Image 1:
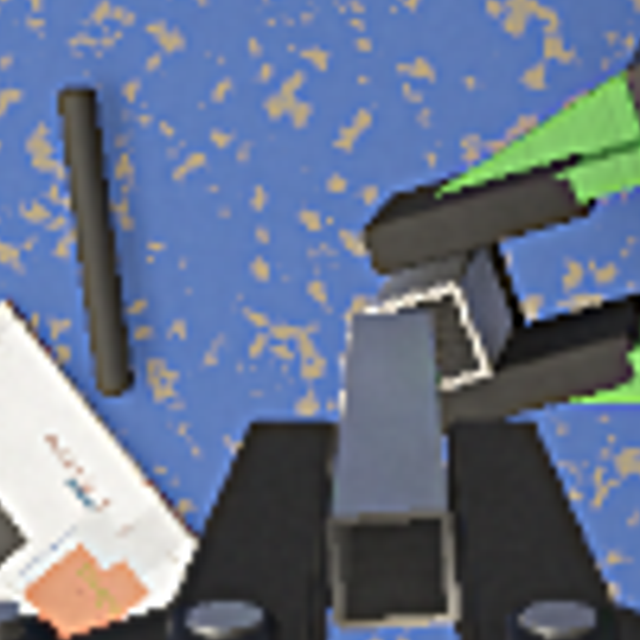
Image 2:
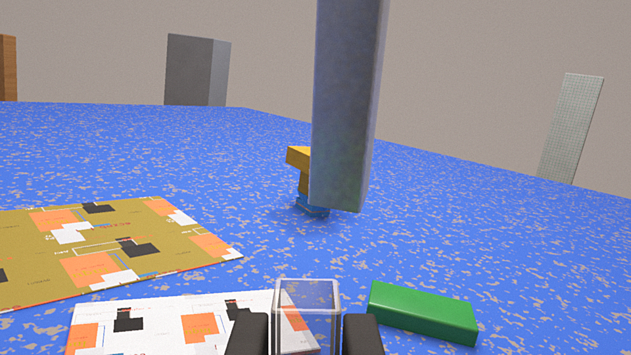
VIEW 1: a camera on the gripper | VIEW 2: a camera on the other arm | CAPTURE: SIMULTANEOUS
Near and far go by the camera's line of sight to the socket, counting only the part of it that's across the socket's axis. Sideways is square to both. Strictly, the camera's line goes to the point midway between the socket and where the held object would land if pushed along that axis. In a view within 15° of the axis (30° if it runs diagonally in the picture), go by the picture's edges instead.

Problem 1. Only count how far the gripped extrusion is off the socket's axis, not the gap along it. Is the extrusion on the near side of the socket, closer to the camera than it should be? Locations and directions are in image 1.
Yes
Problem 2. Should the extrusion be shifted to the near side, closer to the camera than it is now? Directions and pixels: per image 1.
No
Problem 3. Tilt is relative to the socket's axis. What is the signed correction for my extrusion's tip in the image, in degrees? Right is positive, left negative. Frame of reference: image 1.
7°
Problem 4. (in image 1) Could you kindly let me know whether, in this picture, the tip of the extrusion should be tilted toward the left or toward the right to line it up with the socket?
The tip should be tilted toward the right.
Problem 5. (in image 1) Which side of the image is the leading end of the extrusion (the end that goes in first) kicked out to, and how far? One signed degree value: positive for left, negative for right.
7°
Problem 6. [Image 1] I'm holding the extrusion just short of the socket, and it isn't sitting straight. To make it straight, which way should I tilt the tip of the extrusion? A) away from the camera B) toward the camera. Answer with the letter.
B
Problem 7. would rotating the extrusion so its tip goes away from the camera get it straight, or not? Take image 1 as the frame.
no
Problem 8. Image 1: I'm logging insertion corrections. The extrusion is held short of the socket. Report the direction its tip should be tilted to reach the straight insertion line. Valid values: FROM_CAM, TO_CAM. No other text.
TO_CAM
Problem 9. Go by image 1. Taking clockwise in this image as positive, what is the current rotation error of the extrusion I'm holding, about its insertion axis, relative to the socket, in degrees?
+15°
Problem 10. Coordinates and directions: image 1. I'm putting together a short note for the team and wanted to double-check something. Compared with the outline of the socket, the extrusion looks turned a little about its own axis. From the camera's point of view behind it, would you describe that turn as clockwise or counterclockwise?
Clockwise
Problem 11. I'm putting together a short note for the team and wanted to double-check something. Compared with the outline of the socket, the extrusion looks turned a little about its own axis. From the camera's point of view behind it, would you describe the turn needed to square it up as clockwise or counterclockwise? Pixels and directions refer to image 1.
Counterclockwise
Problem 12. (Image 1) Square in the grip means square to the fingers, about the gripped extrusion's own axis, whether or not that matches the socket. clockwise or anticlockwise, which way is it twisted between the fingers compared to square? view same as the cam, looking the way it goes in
anticlockwise
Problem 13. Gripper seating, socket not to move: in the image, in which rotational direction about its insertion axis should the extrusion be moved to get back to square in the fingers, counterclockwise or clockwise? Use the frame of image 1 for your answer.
Clockwise
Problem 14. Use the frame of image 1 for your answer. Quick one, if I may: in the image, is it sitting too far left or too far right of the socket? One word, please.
left
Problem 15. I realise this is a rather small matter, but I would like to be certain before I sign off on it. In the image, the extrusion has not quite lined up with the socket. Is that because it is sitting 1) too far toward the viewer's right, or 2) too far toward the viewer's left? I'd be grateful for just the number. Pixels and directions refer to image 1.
2
